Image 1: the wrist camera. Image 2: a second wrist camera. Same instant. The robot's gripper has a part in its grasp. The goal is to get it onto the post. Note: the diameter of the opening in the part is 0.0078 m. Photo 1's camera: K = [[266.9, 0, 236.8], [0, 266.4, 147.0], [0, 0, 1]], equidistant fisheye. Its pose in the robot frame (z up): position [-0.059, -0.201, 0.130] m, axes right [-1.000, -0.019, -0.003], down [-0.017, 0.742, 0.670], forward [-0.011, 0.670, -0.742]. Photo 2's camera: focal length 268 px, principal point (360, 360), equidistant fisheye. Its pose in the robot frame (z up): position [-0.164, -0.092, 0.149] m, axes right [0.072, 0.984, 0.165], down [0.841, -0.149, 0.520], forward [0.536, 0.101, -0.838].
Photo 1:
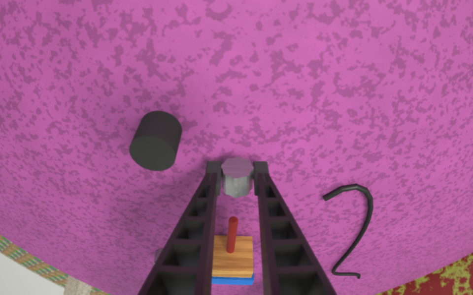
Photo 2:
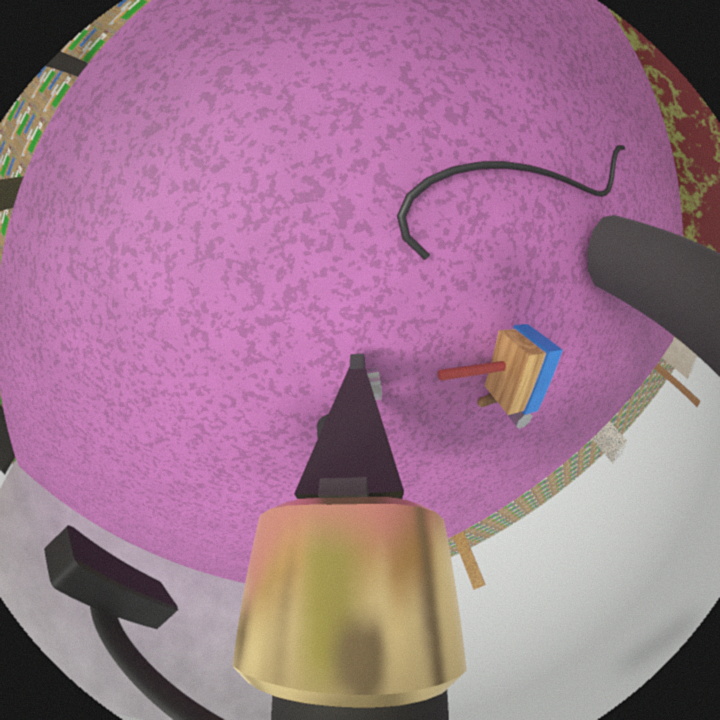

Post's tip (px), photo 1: (233, 219)
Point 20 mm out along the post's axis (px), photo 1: (235, 204)
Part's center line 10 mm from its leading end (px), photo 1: (237, 175)
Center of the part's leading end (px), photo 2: (379, 383)
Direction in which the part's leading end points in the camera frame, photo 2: [0.99, -0.12, 0.02]
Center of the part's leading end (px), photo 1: (237, 186)
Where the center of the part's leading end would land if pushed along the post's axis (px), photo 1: (233, 219)
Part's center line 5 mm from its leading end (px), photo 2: (371, 384)
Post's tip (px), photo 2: (439, 375)
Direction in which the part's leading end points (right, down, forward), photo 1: [0.00, 0.80, 0.61]

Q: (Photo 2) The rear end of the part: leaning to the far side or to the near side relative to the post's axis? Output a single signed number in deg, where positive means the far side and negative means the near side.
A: +6

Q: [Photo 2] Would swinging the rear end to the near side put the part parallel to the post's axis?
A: Yes
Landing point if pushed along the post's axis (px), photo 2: (439, 375)
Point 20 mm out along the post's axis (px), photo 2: (410, 379)

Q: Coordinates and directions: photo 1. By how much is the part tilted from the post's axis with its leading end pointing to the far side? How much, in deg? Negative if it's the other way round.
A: -4

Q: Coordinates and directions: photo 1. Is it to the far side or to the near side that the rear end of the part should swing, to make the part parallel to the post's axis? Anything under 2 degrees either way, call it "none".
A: Near side

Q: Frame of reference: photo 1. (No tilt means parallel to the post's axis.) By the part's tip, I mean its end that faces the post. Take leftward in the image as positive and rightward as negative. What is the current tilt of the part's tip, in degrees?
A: -4°

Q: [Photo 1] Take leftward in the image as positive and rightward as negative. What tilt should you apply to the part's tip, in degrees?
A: 4°
